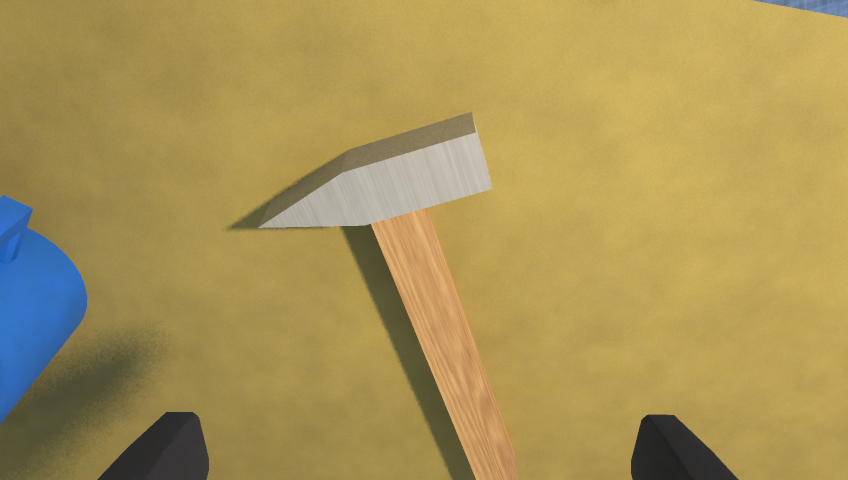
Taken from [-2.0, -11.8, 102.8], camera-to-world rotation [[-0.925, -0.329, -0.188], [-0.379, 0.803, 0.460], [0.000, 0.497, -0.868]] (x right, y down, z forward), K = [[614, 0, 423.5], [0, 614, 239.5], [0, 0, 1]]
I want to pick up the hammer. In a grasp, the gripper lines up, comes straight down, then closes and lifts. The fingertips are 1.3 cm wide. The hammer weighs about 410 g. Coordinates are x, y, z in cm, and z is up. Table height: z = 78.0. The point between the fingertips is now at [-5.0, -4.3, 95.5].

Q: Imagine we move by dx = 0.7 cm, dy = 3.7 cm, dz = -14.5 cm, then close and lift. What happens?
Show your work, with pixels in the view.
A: Open fingertips: [280, 212] and [462, 214]
Their height above the table: 3.0 cm
Way in: clear.
Between the pads: nothing. They close 0.5 cm short of it.
Answer: The fingers miss it, and close on air.
